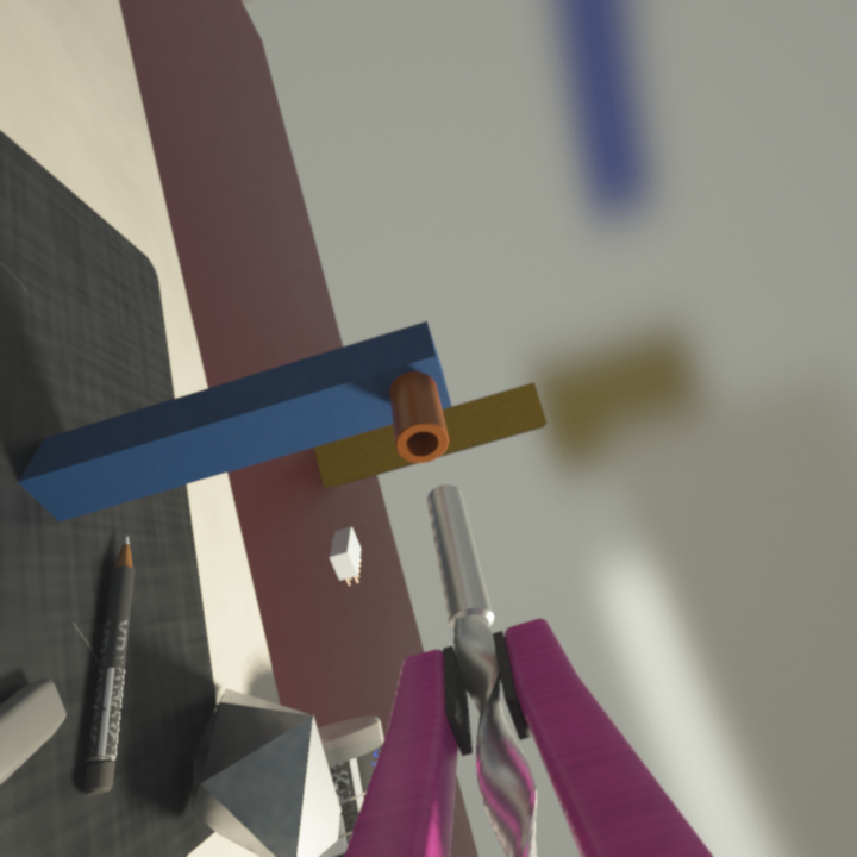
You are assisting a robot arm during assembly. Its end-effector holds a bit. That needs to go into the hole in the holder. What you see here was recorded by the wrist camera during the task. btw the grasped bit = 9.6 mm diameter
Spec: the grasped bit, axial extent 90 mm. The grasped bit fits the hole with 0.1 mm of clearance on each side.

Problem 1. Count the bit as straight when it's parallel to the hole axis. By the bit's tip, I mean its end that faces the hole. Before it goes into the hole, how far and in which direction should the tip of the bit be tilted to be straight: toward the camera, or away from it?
2° toward the camera
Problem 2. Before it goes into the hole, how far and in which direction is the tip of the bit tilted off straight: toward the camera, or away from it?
2° away from the camera
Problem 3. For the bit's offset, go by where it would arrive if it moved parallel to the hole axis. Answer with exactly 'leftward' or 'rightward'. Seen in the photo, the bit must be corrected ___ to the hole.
leftward
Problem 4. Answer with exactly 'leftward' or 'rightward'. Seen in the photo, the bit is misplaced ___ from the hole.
rightward
